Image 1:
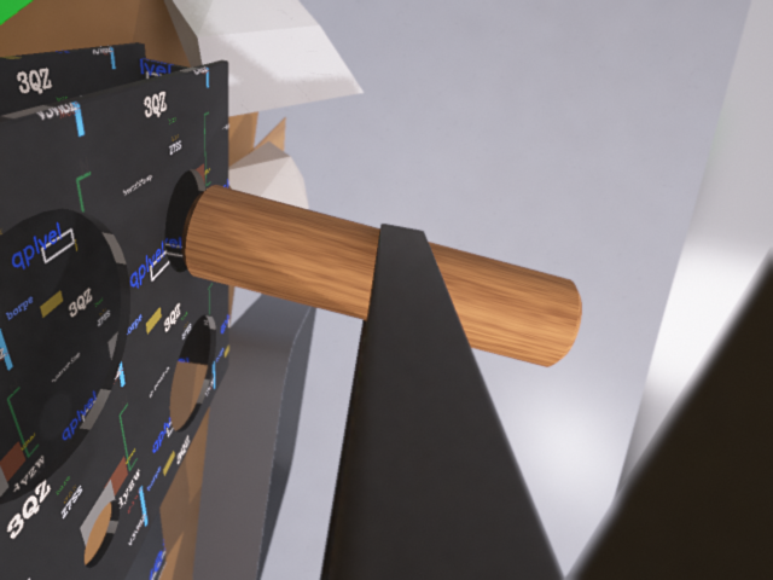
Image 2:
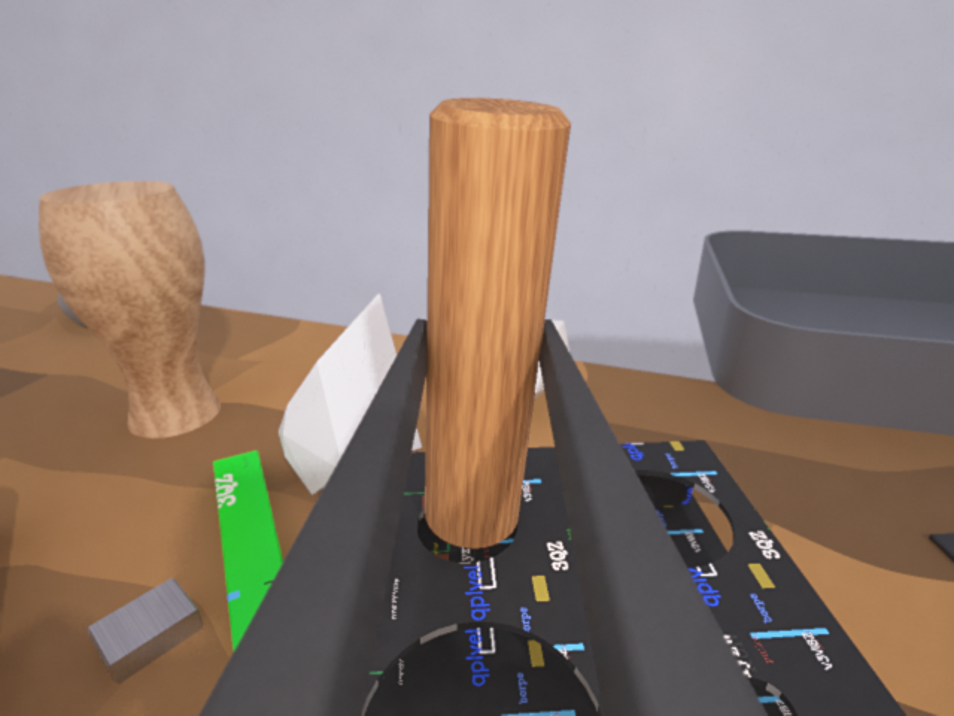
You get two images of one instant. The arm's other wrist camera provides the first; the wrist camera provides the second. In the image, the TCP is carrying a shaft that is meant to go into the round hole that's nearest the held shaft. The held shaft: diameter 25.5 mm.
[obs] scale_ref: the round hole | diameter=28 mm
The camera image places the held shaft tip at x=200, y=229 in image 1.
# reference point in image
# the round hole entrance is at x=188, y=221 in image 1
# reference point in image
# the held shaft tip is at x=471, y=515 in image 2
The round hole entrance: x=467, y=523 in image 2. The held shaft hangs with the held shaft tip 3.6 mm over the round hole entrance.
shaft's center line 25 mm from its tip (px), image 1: x=290, y=252
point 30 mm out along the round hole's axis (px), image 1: x=298, y=241
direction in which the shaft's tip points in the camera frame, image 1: [-0.97, -0.25, -0.04]
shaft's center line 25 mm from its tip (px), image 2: x=476, y=444
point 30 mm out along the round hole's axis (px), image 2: x=465, y=434
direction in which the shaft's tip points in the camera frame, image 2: [-0.06, 0.85, 0.52]
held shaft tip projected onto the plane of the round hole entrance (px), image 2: x=471, y=525
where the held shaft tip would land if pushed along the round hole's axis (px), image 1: x=187, y=226
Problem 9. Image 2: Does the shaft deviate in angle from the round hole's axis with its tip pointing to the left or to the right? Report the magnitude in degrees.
3° left
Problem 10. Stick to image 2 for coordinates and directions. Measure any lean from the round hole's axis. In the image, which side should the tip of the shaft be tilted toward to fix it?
Right
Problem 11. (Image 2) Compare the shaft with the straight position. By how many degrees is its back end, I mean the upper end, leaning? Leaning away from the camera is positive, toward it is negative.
-4°
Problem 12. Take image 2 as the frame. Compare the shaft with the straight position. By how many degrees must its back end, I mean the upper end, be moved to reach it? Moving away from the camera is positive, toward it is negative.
+4°
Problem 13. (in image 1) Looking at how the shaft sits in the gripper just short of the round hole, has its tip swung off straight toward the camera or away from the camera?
Its tip has swung 2° away from the camera.
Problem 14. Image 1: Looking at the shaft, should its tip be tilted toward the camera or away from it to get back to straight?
toward
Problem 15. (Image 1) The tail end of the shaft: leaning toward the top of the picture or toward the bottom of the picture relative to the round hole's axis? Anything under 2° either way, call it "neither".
down
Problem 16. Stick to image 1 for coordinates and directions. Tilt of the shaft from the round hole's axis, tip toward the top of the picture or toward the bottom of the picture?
up
